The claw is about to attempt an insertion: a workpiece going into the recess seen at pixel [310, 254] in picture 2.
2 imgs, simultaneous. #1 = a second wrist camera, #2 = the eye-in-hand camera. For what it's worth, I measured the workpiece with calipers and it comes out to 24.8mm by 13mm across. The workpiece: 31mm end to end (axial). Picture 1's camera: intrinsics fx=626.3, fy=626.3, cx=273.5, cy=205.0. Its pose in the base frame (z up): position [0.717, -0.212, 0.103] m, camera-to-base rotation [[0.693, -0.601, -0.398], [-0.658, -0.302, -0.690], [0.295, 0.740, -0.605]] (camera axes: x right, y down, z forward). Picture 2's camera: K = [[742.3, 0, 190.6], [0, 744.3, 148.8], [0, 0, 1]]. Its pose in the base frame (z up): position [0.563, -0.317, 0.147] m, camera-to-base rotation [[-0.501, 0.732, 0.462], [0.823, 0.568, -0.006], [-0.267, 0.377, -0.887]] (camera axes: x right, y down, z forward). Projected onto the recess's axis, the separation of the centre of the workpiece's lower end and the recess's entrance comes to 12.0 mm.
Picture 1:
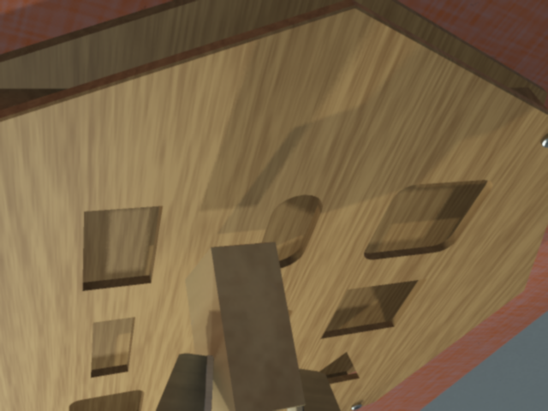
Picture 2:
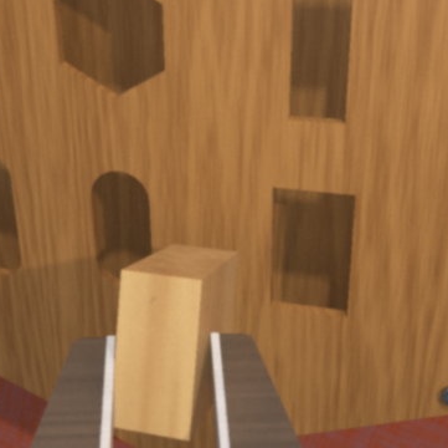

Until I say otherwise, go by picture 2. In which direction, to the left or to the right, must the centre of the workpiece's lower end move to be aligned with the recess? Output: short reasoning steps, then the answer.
Leading end at (200, 311), recess at (310, 254)
Gap along the axis ≈ 12.0 mm
Pushed straight in, it lands at (215, 278)
Its miss has a component of 82.1 px to the left
Scale that way ≈ 4.97 px/mm
Offset = 82.1 / 4.97 = 16.5 mm
Answer: Right
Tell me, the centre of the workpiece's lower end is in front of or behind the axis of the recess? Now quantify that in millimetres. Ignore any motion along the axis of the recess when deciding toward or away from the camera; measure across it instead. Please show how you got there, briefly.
Picture 2: leading end at (200, 311), recess at (310, 254)
Picture 1: leading end at (227, 261), recess at (120, 250)
Let g be the gap along the axis, d the offset away from picture 2's camera, and s the offset to the right in picture 2
s ≈ -16.5 mm
In picture 2 it looks 16.2 mm out along the axis: 0.51 g + 0.85 d + 0.09 s = 16.2
In picture 1 it looks 6.4 mm out along the axis: 0.8 g - 0.55 d - 0.26 s = 6.4
Solving: g = 12.0 mm, d = 13.6 mm
Answer: Behind, 13.6 mm
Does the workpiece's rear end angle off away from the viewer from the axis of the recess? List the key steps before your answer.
Leading end at (200, 311)
30 mm back along its center line: (156, 353)
If it were straight, that would be at (152, 419)
The difference has a component of 52.5 px toward the viewer
At about 4.83 px/mm, that's 52.5 / 4.83 = 10.9 mm
Its rear end leans asin(10.9 / 30) = 21° that way, so its leading end points away from the viewer
Answer: No
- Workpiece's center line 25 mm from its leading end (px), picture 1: (246, 384)
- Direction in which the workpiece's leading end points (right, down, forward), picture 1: [-0.18, -0.94, 0.30]
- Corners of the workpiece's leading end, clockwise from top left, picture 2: (173, 244), (238, 251), (228, 379), (163, 369)
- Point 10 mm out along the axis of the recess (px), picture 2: (304, 281)
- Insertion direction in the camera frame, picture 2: [0.27, -0.38, 0.89]
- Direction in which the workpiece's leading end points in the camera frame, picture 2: [0.24, -0.01, 0.97]
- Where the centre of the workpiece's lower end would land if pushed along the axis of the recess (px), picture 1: (213, 218)
